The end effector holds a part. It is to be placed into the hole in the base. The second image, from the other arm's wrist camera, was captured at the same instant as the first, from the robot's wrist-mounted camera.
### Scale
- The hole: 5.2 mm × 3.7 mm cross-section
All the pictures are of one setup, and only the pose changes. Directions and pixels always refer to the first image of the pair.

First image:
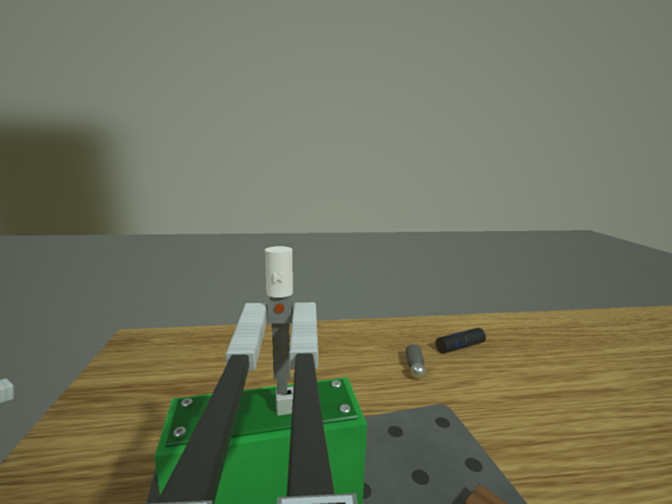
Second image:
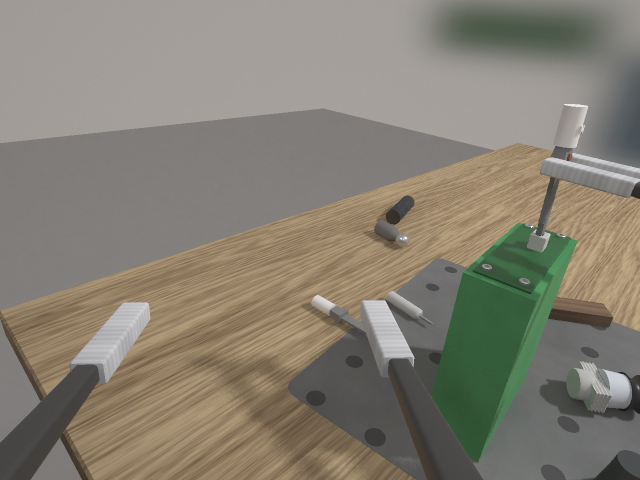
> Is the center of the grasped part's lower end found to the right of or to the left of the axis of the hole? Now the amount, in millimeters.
Left, 2 mm

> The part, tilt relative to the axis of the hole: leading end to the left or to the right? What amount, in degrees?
0 deg
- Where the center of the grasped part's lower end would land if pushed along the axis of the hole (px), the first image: [282, 392]
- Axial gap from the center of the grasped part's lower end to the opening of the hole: 0 mm

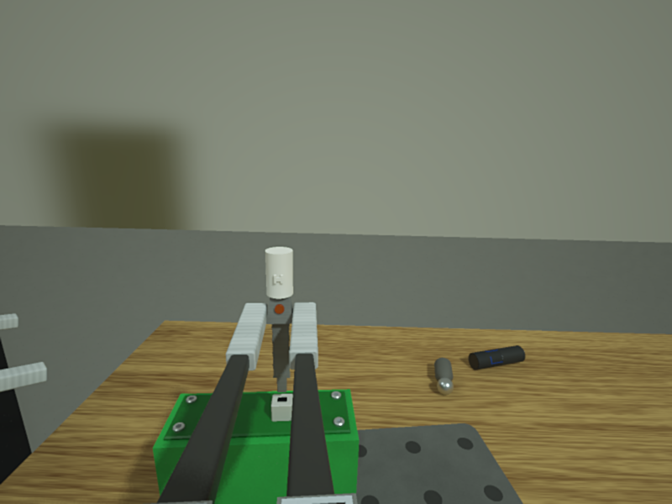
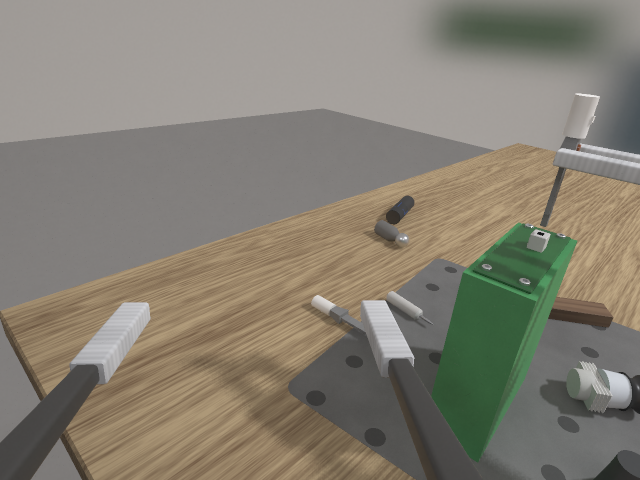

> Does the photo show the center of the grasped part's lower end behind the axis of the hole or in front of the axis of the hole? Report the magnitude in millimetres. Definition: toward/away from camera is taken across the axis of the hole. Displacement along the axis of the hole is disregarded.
0 mm

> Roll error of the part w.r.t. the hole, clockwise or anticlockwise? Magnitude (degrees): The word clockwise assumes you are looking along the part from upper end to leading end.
0 deg

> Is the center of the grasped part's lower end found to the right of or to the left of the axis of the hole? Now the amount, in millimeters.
0 mm

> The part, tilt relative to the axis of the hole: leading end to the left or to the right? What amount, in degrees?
0 deg
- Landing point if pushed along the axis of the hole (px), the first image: [282, 399]
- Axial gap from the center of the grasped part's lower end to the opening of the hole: 6 mm
